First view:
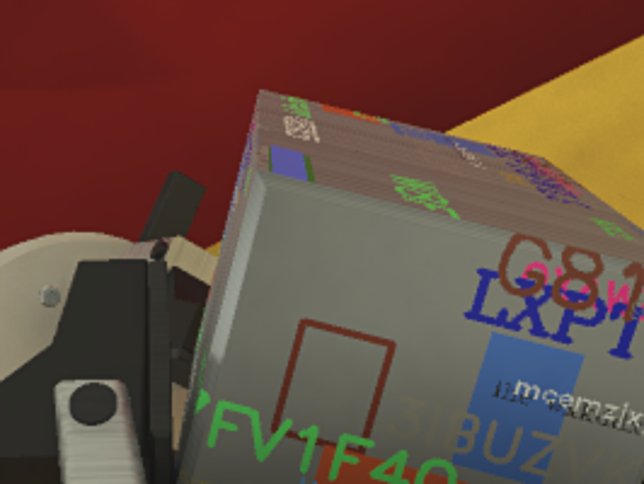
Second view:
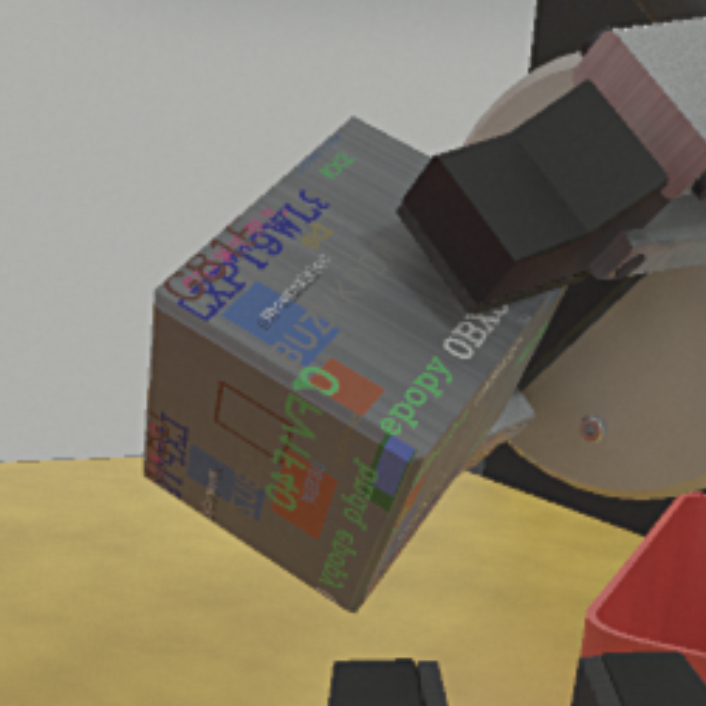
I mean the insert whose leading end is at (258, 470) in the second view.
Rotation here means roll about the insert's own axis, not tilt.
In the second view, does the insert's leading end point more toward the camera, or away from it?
Toward
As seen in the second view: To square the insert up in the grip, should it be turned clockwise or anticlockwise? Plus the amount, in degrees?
Clockwise, 15°
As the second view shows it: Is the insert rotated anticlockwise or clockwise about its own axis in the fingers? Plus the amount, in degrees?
Anticlockwise, 15°
